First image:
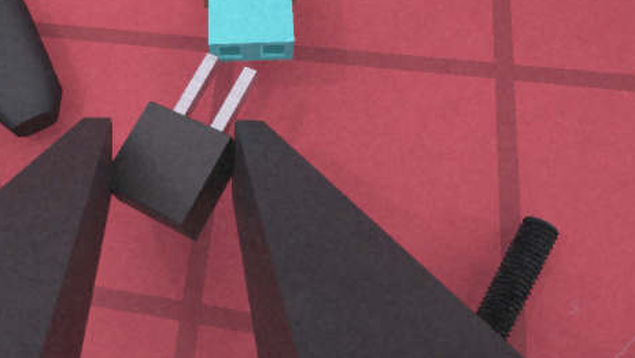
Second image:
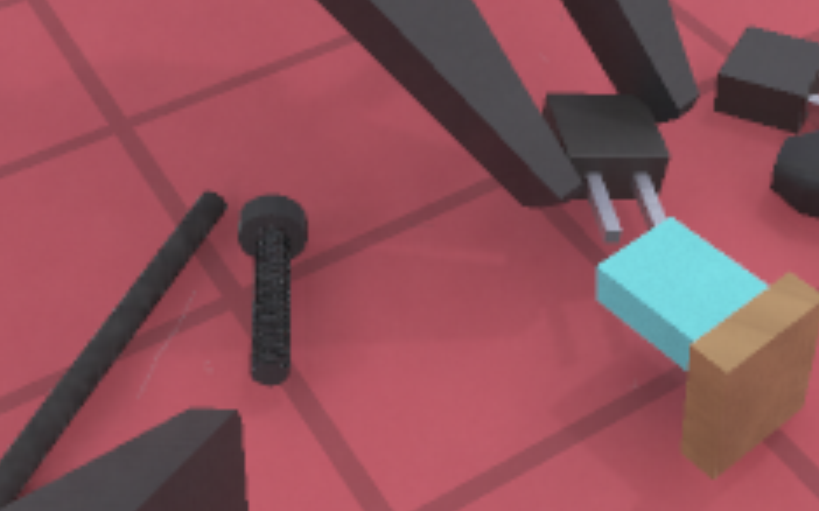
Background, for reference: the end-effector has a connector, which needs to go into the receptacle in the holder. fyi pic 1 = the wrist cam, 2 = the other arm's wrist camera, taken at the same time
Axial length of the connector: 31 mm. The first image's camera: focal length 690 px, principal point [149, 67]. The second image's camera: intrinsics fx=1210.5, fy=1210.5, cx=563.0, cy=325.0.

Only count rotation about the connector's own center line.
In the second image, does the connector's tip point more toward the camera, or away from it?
toward
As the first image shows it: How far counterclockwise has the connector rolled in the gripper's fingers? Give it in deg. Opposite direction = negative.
20
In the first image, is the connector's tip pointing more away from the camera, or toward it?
away
